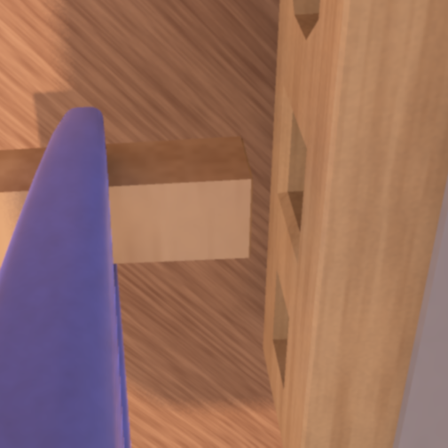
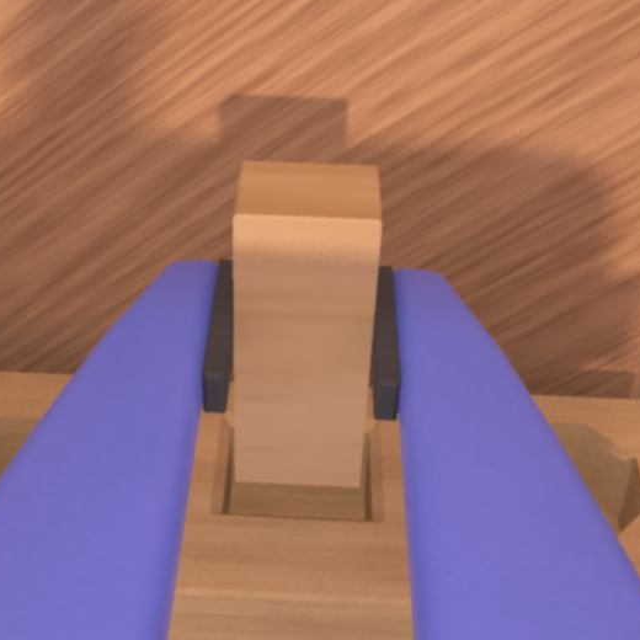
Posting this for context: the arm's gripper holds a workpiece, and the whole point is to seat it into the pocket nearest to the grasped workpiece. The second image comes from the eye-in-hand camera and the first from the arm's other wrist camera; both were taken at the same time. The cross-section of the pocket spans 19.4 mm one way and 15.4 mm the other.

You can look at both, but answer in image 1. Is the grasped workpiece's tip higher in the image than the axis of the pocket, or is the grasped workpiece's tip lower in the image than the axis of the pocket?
lower

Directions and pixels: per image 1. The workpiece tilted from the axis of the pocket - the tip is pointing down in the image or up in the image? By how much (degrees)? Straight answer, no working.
0 degrees

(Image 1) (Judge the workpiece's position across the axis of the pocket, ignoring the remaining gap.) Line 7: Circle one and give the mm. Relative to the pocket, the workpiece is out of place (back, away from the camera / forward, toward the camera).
Forward, toward the camera, 3.9 mm

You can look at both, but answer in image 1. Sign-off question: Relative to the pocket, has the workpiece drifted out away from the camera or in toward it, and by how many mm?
In toward the camera, 3.9 mm
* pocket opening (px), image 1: (290, 173)
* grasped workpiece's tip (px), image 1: (246, 196)
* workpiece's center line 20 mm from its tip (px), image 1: (117, 203)
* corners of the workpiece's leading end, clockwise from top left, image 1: (242, 136), (253, 179), (250, 257), (240, 211)
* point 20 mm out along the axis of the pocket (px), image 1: (164, 180)
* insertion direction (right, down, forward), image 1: [0.99, -0.06, -0.09]
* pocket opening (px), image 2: (298, 464)
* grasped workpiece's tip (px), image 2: (298, 452)
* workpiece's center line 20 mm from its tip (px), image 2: (303, 329)
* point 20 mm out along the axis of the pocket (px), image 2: (303, 350)
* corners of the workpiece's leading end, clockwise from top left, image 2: (241, 417), (357, 422), (359, 489), (234, 483)
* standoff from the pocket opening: 7.6 mm
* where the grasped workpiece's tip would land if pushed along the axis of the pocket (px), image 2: (296, 493)
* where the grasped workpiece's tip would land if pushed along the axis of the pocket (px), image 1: (296, 194)

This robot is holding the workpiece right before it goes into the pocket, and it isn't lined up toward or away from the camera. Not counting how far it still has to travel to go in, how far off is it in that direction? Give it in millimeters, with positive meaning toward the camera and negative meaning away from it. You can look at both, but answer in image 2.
+5.0 mm

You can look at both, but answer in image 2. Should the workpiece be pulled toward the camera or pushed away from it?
pushed

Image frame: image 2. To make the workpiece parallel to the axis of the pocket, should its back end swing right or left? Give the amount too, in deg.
0 degrees
